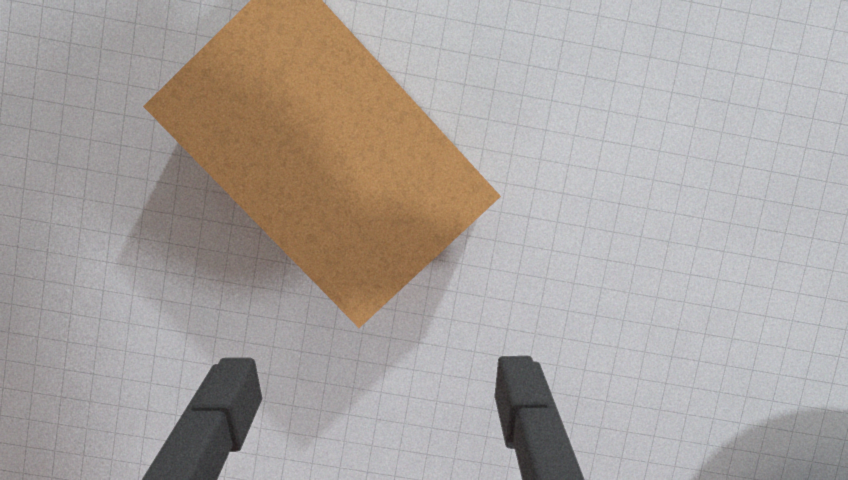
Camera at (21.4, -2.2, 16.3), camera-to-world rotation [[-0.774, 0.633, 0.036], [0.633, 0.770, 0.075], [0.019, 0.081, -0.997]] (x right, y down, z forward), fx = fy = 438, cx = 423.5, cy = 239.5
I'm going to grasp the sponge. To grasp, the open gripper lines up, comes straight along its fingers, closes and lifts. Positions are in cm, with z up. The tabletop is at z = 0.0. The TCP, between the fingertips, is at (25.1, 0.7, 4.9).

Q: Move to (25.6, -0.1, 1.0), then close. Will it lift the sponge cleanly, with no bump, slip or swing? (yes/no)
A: no

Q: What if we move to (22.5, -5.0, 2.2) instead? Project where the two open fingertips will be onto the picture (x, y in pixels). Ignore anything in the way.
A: (231, 157) and (430, 158)

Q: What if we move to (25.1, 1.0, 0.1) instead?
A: (310, 334) and (477, 333)
